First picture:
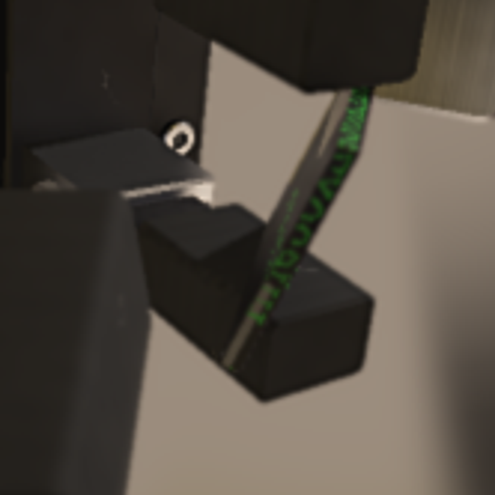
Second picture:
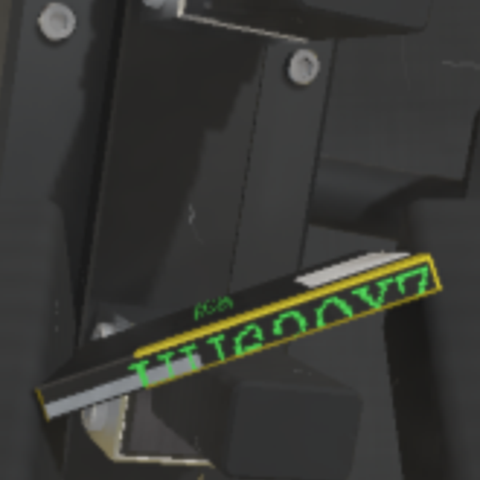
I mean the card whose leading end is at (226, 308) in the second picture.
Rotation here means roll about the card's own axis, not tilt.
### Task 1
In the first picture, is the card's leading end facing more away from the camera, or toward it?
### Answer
toward
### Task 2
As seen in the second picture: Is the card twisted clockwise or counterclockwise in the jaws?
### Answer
counterclockwise
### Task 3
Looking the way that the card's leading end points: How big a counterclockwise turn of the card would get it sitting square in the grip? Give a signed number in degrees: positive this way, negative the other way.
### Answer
-19
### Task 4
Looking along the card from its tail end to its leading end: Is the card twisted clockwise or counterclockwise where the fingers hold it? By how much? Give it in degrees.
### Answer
counterclockwise, 19°
